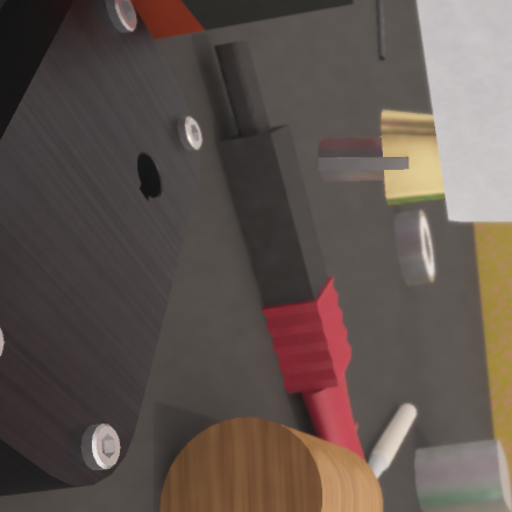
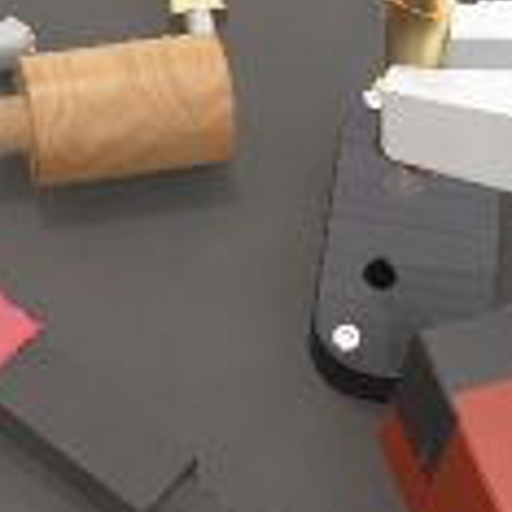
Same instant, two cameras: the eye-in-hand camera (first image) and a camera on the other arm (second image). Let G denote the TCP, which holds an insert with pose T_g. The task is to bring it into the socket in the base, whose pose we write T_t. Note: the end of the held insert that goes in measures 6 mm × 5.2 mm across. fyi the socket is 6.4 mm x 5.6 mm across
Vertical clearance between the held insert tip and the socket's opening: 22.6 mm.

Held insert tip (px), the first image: [323, 159]
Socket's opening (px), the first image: [150, 175]
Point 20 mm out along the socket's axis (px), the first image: [304, 150]
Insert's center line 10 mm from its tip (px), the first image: [405, 158]
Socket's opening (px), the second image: [380, 275]
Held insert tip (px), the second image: [404, 186]
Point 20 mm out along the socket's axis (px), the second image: [400, 207]
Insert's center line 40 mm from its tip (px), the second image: [418, 2]
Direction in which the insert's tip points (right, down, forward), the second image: [0.05, 0.72, 0.69]
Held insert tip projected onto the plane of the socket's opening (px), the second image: [381, 263]
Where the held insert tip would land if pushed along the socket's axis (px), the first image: [146, 187]
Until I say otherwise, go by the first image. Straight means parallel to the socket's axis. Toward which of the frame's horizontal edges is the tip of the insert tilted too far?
Toward the top edge
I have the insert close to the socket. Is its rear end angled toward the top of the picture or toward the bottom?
Bottom
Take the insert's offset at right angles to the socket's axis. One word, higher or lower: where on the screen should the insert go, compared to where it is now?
higher
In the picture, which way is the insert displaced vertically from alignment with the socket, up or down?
Down
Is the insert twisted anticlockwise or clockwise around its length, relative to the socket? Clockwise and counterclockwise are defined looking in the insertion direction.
Clockwise
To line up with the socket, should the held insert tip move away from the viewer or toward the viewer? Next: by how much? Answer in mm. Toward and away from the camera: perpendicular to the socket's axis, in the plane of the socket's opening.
Away, 1.8 mm
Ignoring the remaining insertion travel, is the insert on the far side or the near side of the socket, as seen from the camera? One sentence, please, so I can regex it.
It is on the near side.
